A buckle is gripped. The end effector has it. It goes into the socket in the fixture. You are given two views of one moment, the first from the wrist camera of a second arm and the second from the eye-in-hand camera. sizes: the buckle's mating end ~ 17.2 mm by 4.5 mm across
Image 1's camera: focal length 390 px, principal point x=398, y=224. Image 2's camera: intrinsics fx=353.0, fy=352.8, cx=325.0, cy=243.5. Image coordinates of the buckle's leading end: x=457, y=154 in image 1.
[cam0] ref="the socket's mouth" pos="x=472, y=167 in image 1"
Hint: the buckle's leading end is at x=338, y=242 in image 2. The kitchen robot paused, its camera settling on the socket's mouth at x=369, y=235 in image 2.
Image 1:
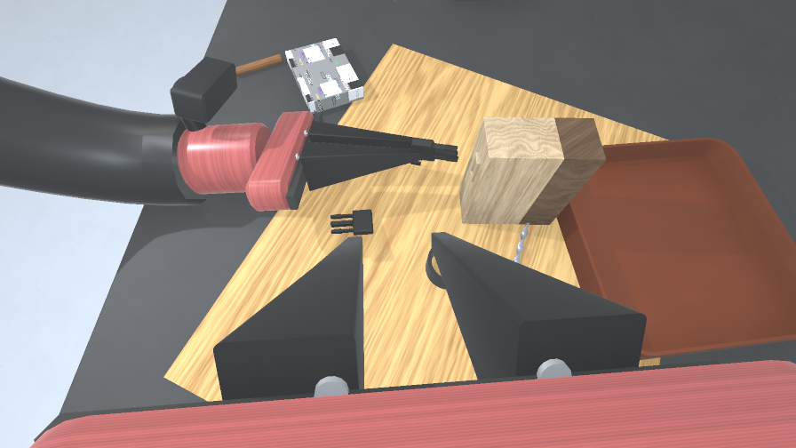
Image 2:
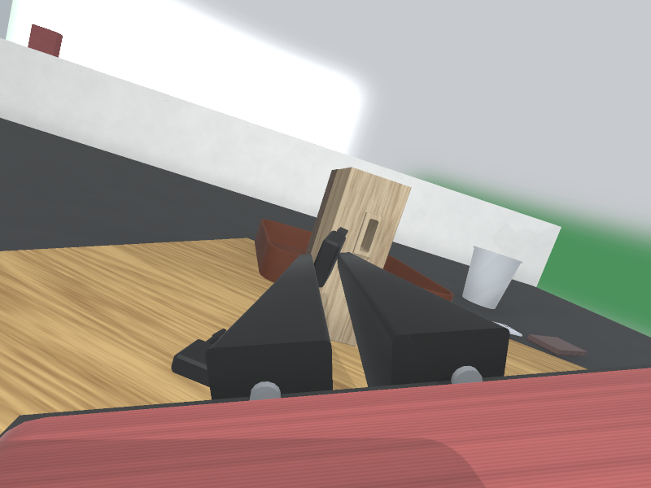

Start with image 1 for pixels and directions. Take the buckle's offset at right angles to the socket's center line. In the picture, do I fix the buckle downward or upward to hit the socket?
Fix it downward in the picture.
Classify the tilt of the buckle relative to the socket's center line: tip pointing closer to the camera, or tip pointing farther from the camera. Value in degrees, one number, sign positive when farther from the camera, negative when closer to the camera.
-19
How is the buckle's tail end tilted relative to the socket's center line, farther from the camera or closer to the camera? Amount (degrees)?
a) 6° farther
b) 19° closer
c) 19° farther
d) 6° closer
c
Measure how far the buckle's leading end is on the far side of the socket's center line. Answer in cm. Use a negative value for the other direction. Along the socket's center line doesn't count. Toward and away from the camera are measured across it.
1.5
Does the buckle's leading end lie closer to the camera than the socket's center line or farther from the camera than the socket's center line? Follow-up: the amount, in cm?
farther, 1.5 cm
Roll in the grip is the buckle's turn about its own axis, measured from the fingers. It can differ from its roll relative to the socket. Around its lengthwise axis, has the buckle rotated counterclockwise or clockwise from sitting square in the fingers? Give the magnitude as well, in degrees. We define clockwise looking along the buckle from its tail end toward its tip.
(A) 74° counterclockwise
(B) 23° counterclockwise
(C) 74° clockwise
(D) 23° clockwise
D
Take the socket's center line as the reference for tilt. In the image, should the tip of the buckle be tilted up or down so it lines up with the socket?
up
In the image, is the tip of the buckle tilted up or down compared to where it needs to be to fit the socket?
down
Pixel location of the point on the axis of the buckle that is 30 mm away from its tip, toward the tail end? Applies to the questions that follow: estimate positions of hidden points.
x=419, y=149
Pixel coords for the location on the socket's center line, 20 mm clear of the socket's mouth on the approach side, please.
x=445, y=166
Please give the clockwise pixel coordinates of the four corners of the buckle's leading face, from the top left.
x=457, y=145, x=458, y=157, x=457, y=162, x=456, y=150
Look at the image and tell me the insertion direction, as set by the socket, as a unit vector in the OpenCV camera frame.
[1.00, 0.01, 0.04]
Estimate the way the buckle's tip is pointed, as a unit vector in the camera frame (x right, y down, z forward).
[0.95, 0.18, -0.26]
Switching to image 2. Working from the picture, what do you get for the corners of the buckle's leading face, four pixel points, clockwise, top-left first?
x=340, y=226, x=348, y=230, x=337, y=257, x=329, y=253
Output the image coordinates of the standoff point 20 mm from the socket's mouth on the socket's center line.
x=379, y=242
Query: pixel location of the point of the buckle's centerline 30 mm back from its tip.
x=325, y=260
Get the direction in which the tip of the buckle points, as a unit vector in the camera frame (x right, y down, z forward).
[0.22, -0.27, 0.94]
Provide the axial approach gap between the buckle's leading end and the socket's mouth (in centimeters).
0.9 cm
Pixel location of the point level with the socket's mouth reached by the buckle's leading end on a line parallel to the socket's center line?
x=336, y=239
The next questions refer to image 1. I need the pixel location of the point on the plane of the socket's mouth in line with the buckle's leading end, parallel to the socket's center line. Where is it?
x=468, y=154
